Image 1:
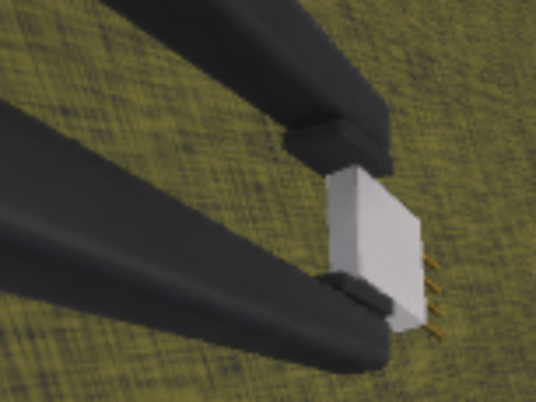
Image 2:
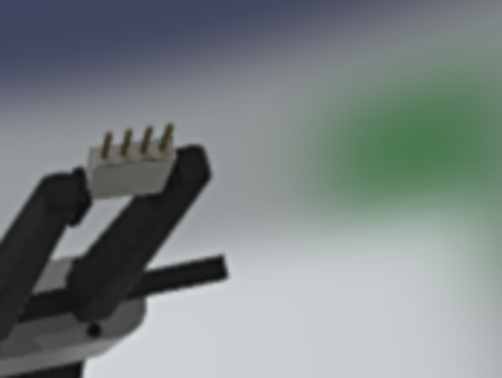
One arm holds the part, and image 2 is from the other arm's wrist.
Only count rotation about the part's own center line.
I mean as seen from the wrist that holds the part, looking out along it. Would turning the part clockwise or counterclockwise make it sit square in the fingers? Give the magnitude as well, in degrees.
7° clockwise
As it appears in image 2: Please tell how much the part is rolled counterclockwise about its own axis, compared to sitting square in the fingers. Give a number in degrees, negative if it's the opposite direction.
-7
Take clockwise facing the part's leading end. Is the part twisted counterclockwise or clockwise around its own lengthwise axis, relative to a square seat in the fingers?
clockwise
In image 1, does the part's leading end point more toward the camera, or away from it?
away
